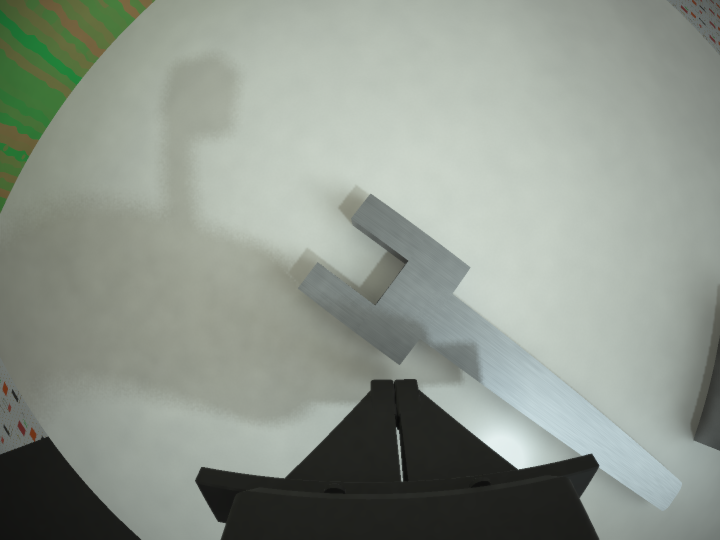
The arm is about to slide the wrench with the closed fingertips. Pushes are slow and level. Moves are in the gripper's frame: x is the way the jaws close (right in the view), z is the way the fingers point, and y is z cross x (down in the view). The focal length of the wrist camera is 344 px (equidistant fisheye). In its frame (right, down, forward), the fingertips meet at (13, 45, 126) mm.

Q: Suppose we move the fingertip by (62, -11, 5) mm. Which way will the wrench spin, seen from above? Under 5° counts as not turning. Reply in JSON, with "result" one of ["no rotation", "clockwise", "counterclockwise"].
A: {"result": "clockwise"}

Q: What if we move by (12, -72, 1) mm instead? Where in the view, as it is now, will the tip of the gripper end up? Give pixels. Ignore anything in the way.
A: (435, 195)
